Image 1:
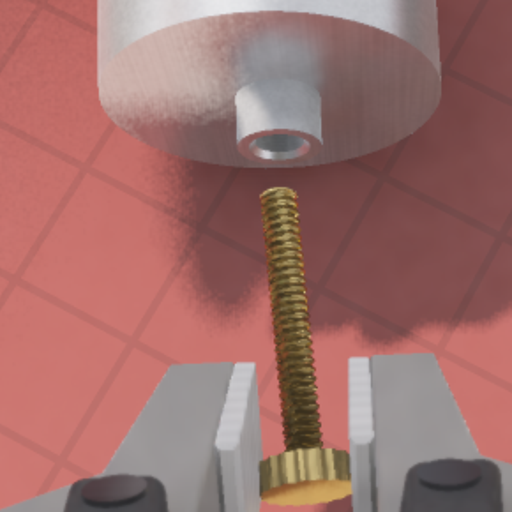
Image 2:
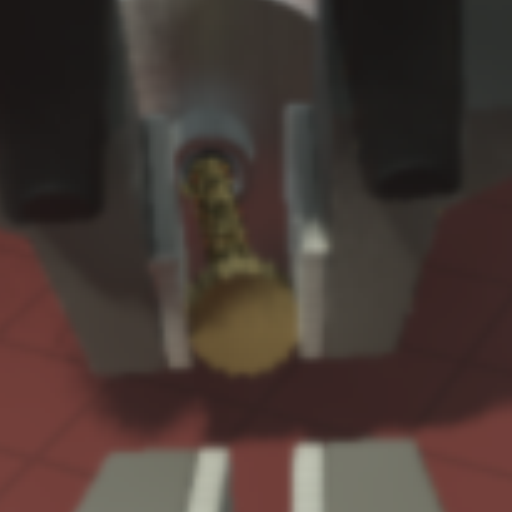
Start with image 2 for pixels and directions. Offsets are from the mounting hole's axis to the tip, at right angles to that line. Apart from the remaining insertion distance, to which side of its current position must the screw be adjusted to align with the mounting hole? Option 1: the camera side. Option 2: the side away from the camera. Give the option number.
2
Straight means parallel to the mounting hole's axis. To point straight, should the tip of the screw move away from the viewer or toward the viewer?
toward
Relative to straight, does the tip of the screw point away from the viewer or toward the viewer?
away
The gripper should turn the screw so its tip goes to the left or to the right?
So the tip goes to the right.
